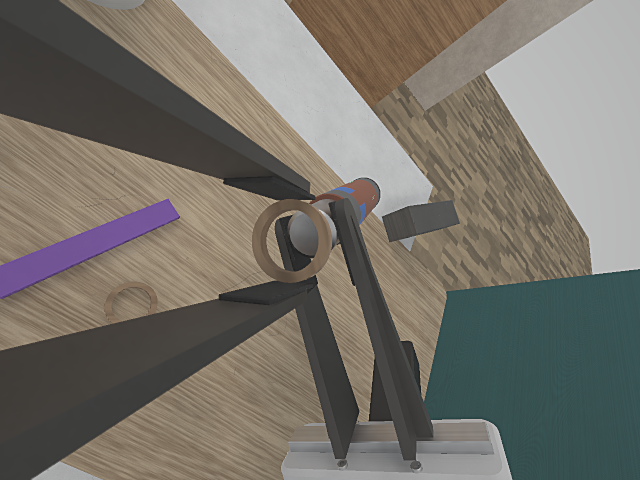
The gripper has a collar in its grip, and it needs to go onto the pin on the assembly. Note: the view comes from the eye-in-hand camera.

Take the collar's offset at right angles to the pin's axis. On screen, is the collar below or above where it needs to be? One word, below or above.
below

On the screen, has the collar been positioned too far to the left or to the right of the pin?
It has been positioned too far to the left.

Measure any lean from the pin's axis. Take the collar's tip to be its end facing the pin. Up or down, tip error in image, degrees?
Down 16.3°
